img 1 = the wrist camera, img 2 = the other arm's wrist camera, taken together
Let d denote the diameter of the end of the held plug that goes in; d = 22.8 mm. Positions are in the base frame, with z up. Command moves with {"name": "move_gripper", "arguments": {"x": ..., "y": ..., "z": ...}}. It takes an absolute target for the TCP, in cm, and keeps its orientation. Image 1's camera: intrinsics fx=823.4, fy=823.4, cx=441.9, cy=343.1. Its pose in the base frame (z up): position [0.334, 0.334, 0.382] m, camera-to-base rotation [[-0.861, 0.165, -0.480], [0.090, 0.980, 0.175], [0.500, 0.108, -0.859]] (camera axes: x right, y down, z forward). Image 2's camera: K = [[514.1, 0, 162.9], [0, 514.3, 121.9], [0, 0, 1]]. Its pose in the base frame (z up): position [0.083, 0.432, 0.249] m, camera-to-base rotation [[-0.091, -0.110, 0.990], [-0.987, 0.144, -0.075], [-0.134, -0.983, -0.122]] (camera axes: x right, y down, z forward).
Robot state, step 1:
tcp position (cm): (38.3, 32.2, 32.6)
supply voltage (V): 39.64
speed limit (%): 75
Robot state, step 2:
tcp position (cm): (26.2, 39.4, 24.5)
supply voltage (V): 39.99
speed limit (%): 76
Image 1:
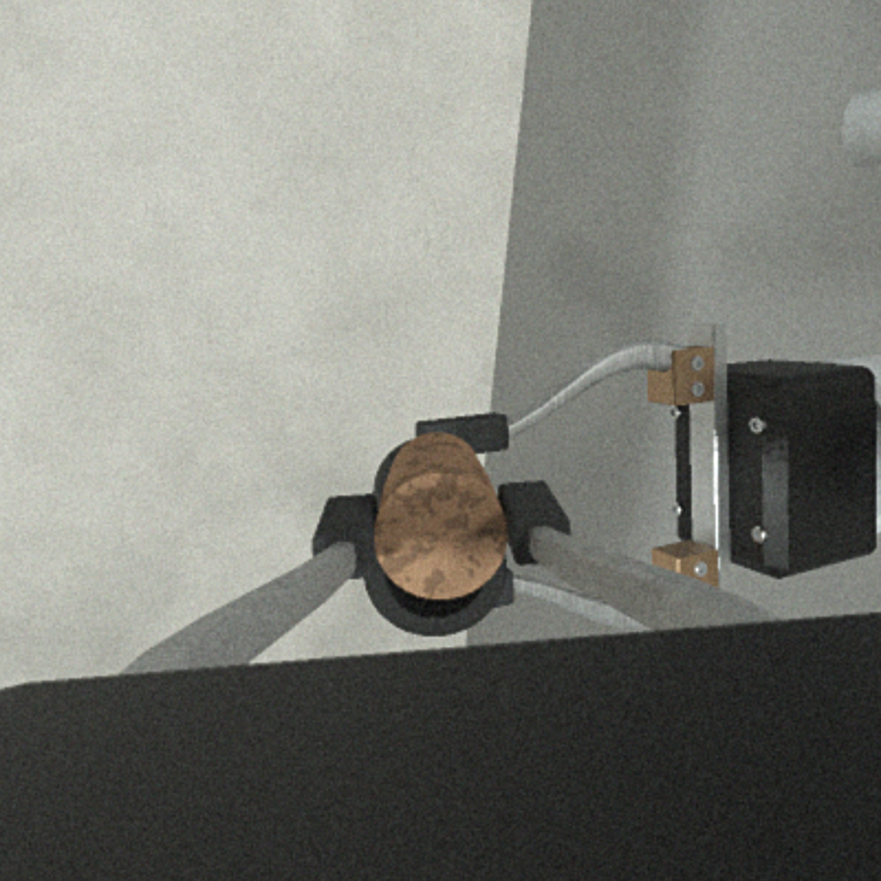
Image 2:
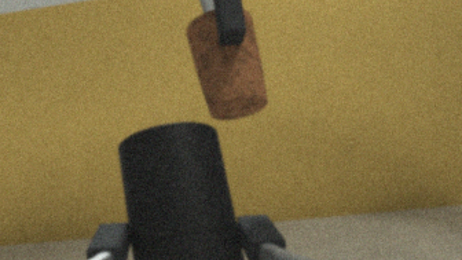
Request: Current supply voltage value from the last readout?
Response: 39.99 V
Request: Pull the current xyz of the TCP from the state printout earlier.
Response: (26.2, 39.4, 24.5)
